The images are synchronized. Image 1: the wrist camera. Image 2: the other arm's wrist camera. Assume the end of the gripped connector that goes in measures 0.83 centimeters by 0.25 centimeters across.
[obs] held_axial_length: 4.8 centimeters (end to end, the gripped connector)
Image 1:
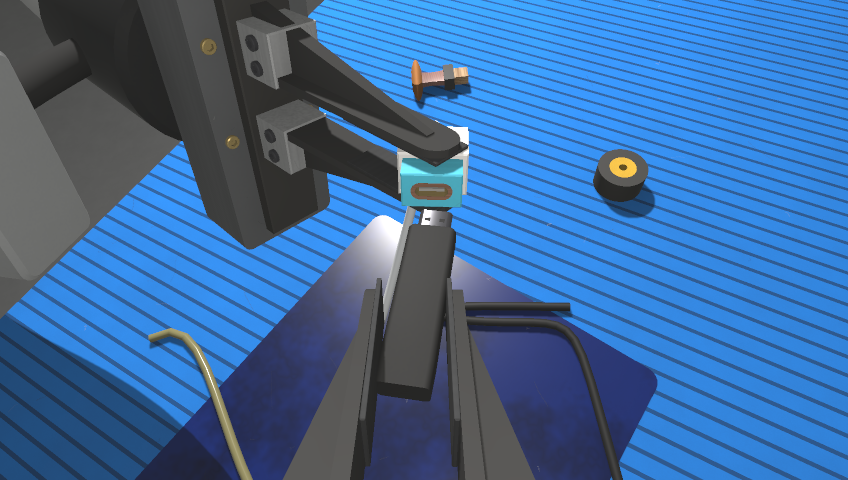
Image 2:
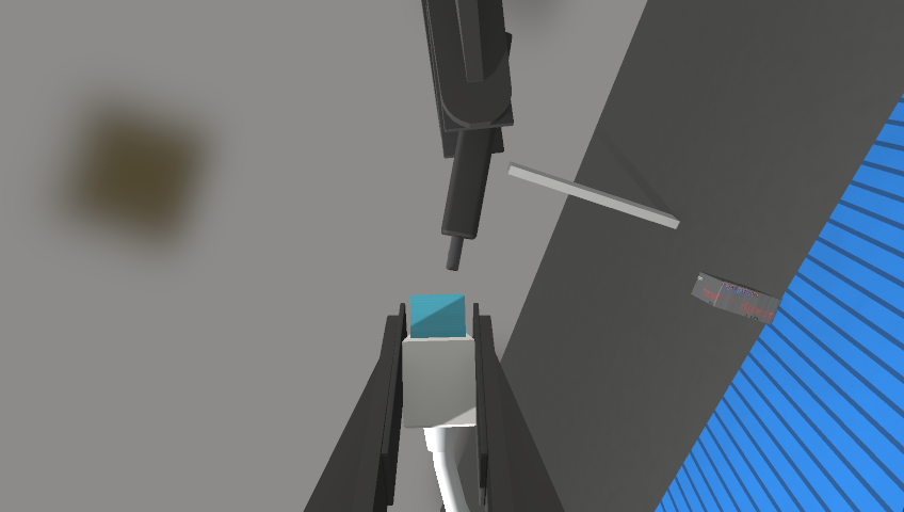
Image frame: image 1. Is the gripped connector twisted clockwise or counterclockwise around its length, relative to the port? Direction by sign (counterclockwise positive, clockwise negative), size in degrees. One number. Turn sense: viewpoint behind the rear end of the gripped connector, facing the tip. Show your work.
Across its tip, its midline runs from [420, 211] to [452, 214]
Matched to the port, that would run from [420, 211] to [452, 214]
So it's rolled about 0°
Answer: 0

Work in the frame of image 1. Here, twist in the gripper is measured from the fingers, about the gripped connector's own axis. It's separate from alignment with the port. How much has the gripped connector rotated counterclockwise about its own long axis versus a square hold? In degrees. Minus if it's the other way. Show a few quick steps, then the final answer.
Across its tip, its midline runs from [420, 211] to [452, 214]
Square in the fingers, that would run from [420, 211] to [452, 215]
So it's rolled about 1° counterclockwise
Answer: 1

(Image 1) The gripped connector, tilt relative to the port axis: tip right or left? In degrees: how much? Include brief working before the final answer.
Tip at [436, 213]
30 mm back along its center line: [417, 314]
If it were straight, that would be at [432, 298]
The difference has a component of 13.8 px left
At about 4.66 px/mm, that's 13.8 / 4.66 = 3.0 mm
Its rear end leans asin(3.0 / 30) = 6° that way, so its tip points right
Answer: right, 6°

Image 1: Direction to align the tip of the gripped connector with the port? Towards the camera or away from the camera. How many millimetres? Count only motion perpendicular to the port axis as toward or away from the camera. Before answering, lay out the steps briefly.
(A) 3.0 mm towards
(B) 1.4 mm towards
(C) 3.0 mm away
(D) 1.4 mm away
Image 1: tip at [436, 213], port at [431, 191]
Image 2: tip at [451, 269], port at [437, 295]
Let g be the gap along the axis, d the offset away from image 1's camera, and s the offset to the right in image 1
s ≈ 1.7 mm
In image 1 it looks 5.4 mm out along the axis: 0.56 g + 0.83 d - 0.01 s = 5.4
In image 2 it looks 5.2 mm out along the axis: 1.0 g - 0.03 s = 5.2
Solving: g = 5.3 mm, d = 3.0 mm
Answer: A

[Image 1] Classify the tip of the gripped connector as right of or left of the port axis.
right

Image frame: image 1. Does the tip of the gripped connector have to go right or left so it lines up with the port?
left

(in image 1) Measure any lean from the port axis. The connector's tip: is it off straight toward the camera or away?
Toward, by 12°.

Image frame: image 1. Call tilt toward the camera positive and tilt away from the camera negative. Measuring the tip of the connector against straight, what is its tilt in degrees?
+12°
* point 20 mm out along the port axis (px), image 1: [427, 240]
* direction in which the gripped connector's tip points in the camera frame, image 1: [0.16, -0.77, 0.62]
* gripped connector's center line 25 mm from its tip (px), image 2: [473, 150]
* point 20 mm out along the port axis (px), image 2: [435, 198]
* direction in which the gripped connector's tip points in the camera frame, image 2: [-0.18, 0.98, 0.00]
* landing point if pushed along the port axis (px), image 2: [452, 295]
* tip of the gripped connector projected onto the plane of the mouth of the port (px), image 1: [437, 201]
